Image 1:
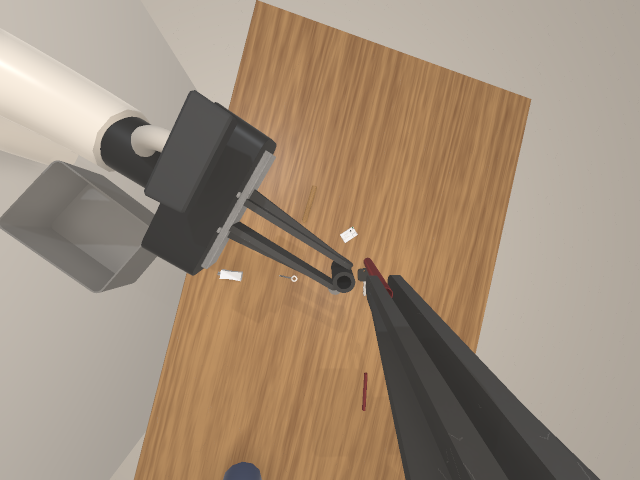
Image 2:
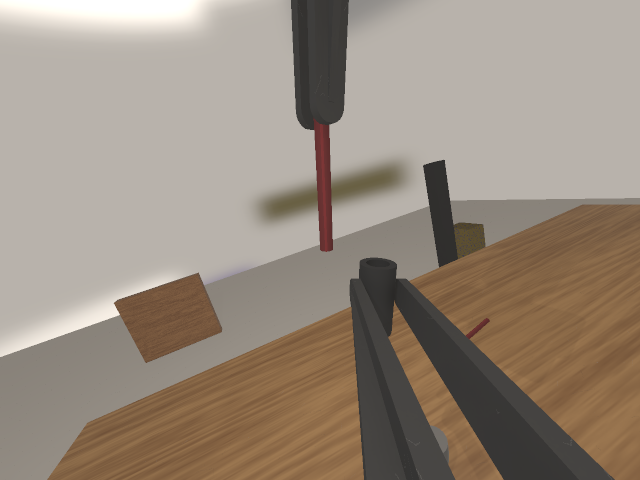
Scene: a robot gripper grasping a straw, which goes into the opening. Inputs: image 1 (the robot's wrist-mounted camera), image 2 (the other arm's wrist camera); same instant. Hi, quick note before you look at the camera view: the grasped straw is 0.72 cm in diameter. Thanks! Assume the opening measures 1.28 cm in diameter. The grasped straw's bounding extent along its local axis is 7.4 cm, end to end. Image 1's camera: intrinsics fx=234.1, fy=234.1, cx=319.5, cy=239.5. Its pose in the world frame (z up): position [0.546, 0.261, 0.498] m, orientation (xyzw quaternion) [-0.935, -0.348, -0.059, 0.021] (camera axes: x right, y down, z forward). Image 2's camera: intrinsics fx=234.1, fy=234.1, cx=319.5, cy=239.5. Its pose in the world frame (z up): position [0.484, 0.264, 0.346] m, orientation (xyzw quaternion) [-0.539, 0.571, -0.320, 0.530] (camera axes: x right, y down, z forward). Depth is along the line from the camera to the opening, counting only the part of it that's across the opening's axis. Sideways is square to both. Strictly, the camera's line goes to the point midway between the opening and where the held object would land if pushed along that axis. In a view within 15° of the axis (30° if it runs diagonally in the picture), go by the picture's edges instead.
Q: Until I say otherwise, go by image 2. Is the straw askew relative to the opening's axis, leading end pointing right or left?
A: right

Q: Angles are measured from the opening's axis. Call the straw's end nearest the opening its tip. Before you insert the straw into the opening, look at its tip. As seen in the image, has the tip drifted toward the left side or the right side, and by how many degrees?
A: The right side, 2 degrees

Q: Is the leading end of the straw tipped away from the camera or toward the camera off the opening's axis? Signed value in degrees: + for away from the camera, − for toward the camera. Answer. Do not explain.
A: 6

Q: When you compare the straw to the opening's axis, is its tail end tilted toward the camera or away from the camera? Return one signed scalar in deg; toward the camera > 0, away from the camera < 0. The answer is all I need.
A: 6
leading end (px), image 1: [367, 261]
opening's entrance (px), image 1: [344, 282]
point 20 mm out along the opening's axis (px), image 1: [346, 292]
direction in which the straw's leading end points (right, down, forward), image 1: [0.08, -0.13, 0.99]
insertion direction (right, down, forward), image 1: [0.01, -0.23, 0.97]
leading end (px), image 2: [326, 249]
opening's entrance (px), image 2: [377, 263]
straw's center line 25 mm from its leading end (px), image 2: [324, 204]
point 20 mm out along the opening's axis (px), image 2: [380, 227]
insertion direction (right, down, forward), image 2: [0.00, 0.97, 0.23]
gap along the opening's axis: 6.8 mm
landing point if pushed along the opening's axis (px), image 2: [326, 260]
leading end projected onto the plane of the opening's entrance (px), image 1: [366, 259]
